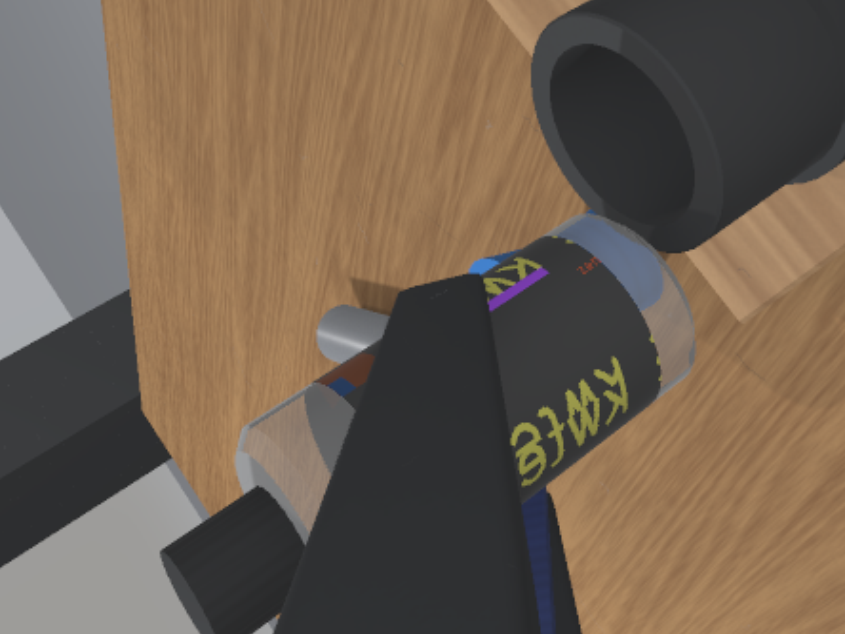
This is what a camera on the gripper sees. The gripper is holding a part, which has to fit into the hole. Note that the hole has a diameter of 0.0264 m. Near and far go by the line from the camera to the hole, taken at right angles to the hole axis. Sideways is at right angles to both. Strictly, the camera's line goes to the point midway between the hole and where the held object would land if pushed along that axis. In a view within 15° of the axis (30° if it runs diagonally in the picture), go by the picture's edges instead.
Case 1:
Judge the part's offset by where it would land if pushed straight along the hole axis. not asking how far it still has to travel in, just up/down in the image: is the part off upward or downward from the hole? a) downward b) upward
a

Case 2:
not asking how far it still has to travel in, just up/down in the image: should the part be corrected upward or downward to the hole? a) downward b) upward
b

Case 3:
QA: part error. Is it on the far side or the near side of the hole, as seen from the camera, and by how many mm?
Far side, 9.5 mm
